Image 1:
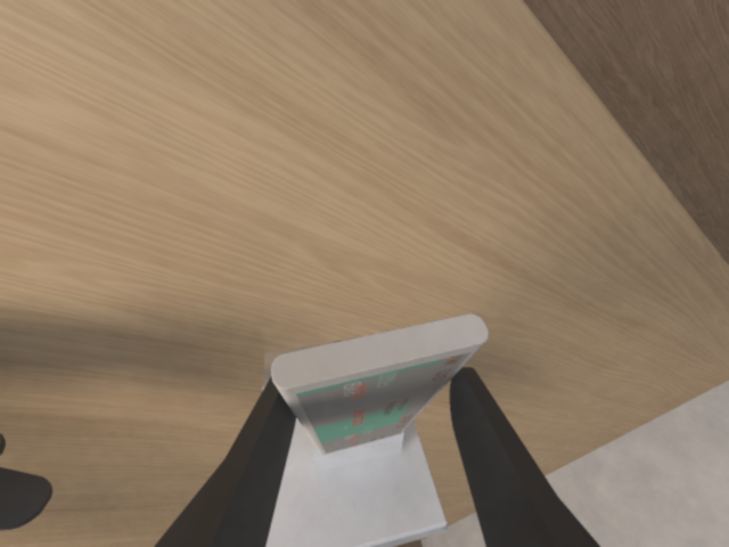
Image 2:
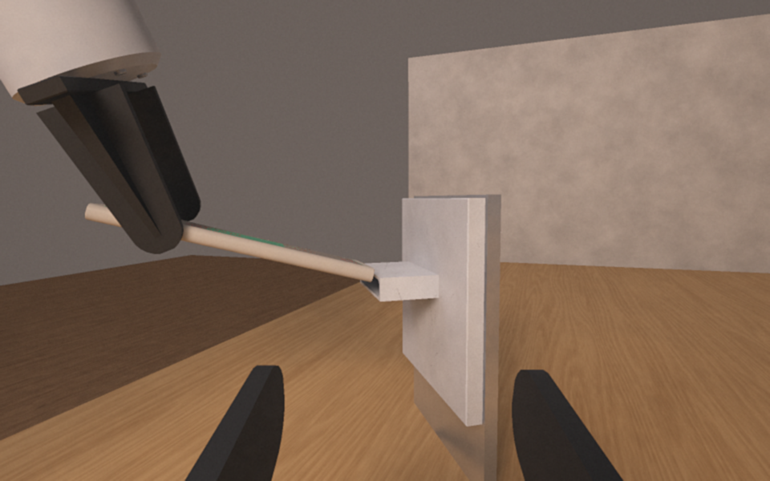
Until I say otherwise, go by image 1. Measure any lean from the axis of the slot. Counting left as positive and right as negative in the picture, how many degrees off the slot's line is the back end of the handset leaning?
-2°
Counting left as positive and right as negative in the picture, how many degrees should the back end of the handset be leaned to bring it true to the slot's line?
2°
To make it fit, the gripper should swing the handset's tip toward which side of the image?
Right
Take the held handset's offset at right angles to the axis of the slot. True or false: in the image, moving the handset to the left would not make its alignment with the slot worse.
True
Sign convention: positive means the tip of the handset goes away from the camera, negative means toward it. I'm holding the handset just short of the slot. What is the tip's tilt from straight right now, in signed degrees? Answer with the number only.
15
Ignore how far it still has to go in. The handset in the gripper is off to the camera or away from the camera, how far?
To the camera, 5.7 mm.
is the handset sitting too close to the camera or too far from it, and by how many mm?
too close to the camera, 5.7 mm
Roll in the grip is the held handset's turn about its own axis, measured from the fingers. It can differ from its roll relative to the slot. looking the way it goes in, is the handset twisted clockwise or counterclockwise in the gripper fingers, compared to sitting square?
counterclockwise
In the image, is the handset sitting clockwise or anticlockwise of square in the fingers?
anticlockwise
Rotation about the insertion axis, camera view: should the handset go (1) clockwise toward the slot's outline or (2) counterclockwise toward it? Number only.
1
